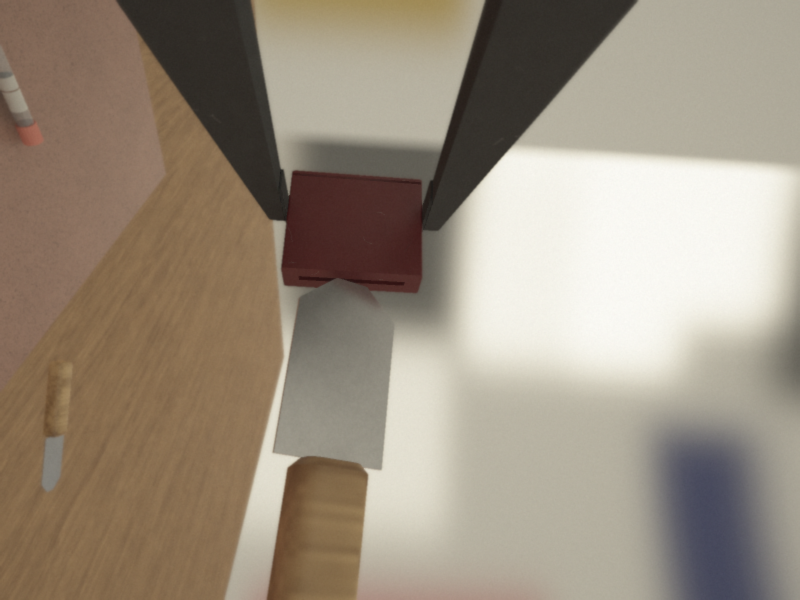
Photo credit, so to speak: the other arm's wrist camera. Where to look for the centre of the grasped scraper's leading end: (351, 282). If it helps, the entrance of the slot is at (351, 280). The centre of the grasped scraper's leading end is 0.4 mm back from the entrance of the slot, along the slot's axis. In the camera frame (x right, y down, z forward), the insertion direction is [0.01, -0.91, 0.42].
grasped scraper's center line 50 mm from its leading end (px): (325, 488)
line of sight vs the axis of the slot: 63.2 degrees
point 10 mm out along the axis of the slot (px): (350, 317)
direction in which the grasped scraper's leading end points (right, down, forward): [0.08, -0.90, 0.43]
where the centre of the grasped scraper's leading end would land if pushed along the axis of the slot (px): (352, 281)

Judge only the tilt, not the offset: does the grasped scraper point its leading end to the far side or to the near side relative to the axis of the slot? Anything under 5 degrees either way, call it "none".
none

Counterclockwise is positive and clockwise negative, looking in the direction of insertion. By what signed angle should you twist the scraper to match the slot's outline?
+23.7°

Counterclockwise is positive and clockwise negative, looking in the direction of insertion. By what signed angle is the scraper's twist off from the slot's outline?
-23.7°

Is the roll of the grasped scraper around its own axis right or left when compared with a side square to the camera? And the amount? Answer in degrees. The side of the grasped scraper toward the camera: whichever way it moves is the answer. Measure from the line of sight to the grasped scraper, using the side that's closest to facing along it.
right, 21.9 degrees

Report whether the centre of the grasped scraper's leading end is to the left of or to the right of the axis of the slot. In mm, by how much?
0 mm
